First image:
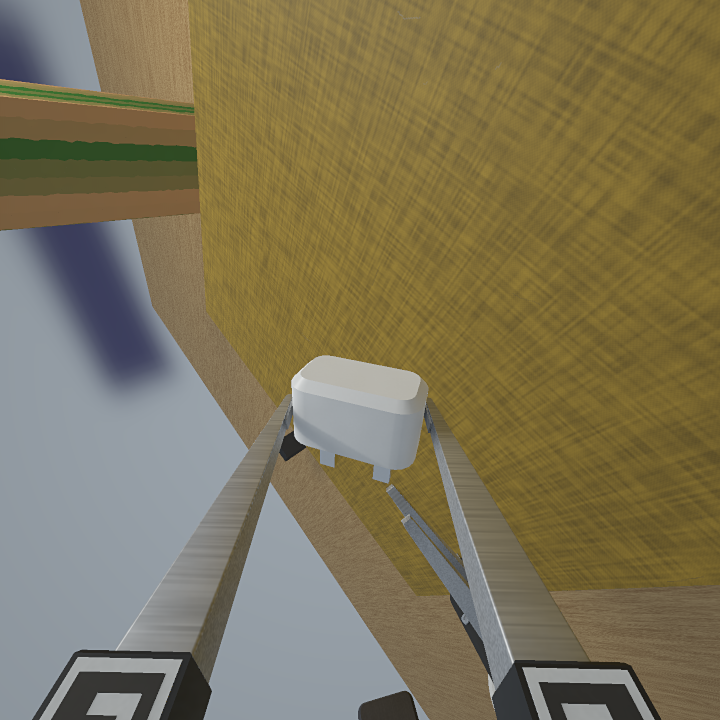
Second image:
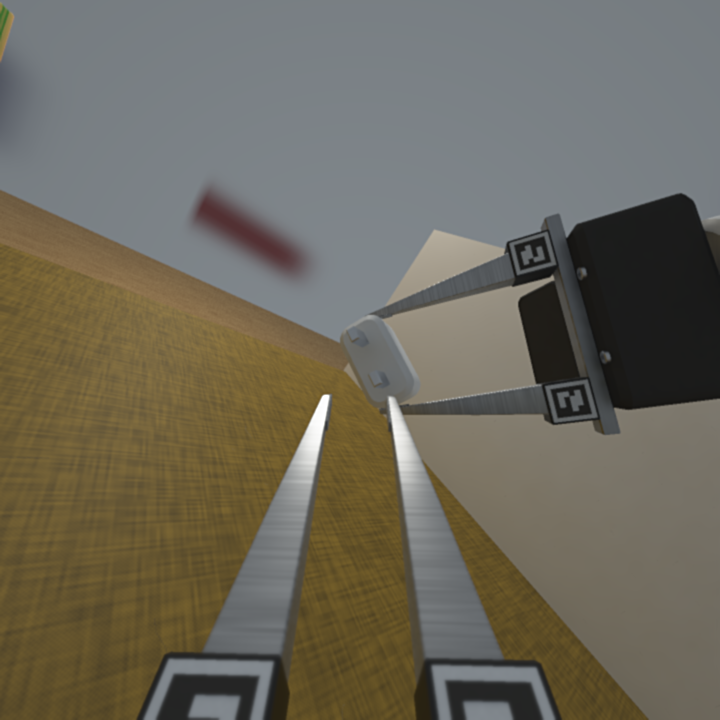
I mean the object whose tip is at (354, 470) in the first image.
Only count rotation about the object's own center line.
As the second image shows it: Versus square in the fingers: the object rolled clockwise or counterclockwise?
Counterclockwise
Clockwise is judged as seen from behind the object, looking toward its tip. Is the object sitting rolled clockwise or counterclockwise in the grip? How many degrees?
Clockwise, 18 deg
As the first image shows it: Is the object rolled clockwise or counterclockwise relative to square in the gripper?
Clockwise
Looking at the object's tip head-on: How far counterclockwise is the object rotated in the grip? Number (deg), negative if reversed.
18
